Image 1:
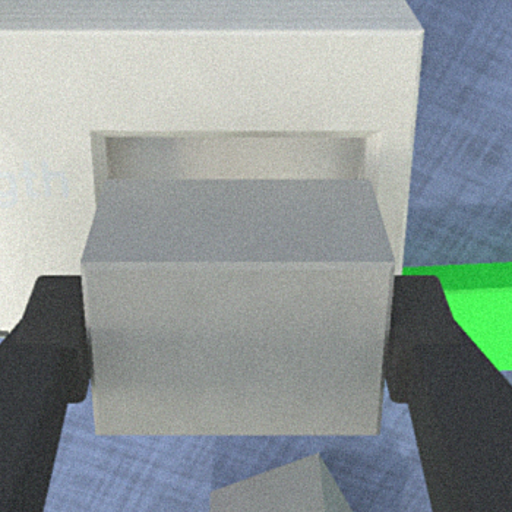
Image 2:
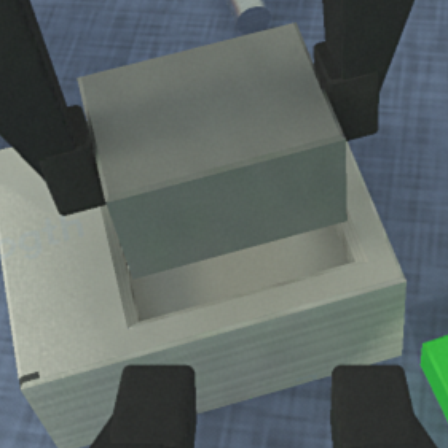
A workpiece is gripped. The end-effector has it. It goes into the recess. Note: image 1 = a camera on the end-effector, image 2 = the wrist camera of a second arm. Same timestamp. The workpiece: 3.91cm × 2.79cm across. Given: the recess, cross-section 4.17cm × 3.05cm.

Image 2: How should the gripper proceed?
It's lined up and straight, so slide it straight in.
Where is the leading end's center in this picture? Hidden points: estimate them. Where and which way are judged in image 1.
x=237, y=257
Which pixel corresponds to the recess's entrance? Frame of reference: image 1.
x=235, y=226
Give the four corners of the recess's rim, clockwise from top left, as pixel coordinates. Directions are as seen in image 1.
x=103, y=142, x=368, y=142, x=357, y=304, x=114, y=304
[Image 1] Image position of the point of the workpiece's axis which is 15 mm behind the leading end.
x=237, y=314
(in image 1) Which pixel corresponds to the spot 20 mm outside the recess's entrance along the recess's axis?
x=235, y=295
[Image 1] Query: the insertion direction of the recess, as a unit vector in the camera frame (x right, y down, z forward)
[0.00, -0.42, 0.91]
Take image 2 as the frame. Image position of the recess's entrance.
x=226, y=221
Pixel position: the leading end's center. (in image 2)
x=222, y=191
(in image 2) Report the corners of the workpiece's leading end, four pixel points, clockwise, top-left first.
x=109, y=164, x=300, y=114, x=342, y=221, x=136, y=277
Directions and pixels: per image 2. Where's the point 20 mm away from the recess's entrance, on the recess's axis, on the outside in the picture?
x=213, y=156
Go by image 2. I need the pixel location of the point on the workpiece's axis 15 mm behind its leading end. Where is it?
x=212, y=140
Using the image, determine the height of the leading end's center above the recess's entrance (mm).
9.5 mm
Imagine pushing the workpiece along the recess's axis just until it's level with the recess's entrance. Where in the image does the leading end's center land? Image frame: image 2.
x=228, y=221
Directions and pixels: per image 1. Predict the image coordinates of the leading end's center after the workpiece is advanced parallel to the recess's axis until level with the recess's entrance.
x=238, y=227
